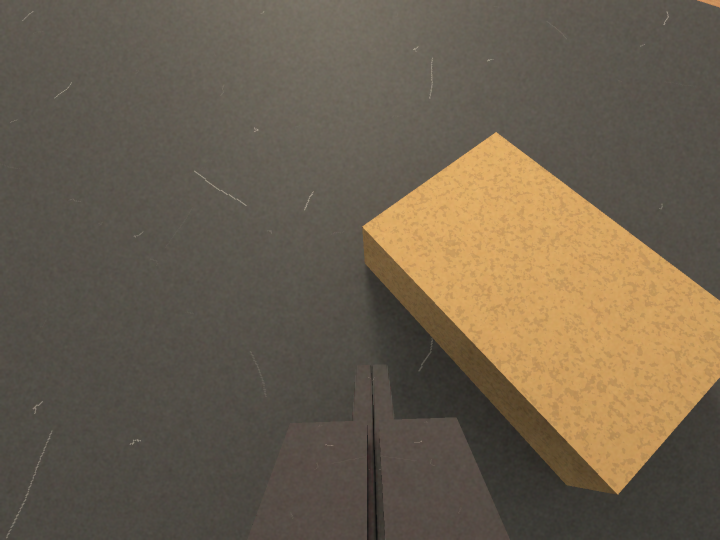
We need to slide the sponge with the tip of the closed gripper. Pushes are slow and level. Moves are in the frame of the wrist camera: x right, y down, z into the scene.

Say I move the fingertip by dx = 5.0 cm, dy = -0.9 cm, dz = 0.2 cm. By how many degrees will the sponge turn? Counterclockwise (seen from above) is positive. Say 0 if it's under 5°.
23
